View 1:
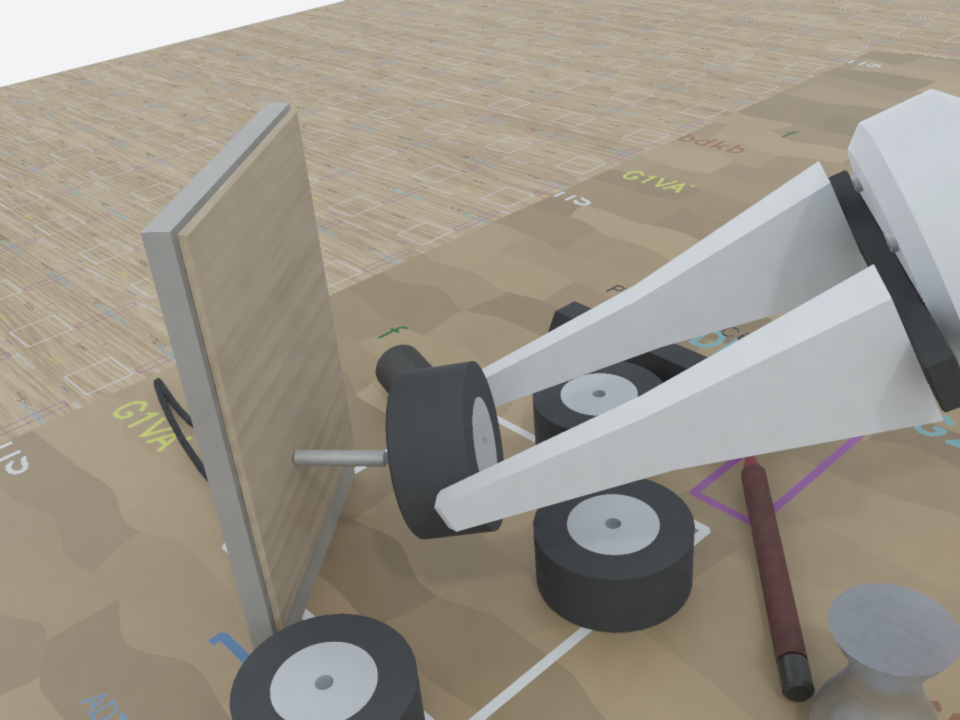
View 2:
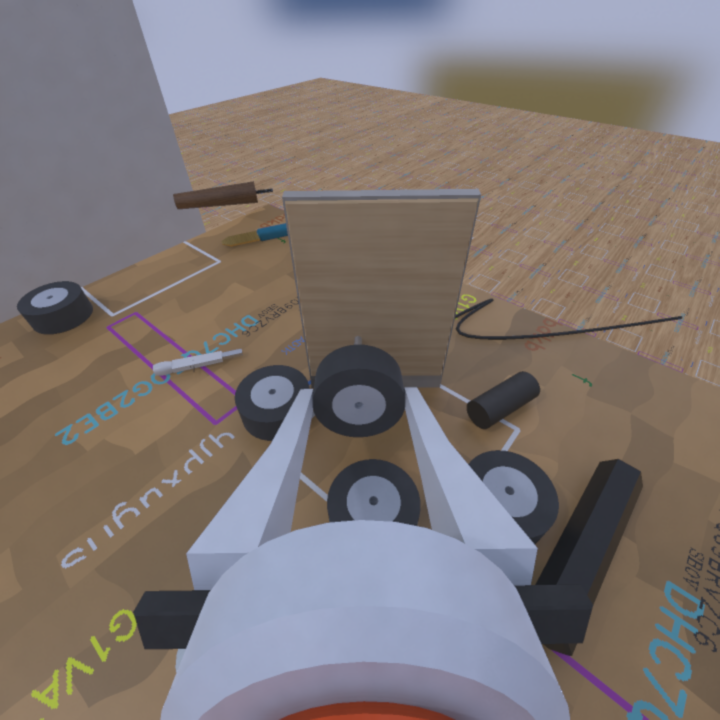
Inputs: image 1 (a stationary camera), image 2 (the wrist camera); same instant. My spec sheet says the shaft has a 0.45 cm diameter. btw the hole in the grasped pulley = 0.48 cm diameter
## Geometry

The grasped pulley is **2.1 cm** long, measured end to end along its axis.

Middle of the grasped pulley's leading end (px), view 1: (412, 455)
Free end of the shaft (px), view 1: (388, 458)
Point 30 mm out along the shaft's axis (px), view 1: (494, 460)
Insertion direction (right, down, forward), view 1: [-0.99, 0.00, 0.14]
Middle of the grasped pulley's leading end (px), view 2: (358, 379)
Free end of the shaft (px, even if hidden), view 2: (357, 370)
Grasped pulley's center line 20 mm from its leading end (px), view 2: (359, 404)
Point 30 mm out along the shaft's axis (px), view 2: (357, 414)
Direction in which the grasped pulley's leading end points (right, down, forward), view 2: [-0.01, -0.60, 0.80]
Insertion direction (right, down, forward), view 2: [0.01, -0.72, 0.69]
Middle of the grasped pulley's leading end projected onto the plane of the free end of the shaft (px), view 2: (358, 369)
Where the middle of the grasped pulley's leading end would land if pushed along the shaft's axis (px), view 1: (387, 454)
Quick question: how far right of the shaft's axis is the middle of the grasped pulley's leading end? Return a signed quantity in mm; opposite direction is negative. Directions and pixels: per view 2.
1
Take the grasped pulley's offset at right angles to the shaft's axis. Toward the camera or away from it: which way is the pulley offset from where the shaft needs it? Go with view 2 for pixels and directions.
Toward
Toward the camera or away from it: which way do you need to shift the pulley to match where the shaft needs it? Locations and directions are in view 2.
Away
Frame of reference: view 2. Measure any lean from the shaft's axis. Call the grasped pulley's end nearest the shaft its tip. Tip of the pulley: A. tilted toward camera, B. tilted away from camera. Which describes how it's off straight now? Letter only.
B
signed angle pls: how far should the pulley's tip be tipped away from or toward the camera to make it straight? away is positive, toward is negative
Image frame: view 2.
-9°
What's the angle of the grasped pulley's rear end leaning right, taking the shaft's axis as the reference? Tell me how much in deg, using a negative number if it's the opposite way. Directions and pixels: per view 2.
1
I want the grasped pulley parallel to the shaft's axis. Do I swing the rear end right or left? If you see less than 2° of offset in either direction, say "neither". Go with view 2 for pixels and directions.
neither
